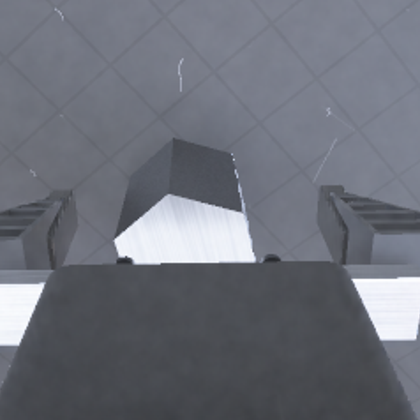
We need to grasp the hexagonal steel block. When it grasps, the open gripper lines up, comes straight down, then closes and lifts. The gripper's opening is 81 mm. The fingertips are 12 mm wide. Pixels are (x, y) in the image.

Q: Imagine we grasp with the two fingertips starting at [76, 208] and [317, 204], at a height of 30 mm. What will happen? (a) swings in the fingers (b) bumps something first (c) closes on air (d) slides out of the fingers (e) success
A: e
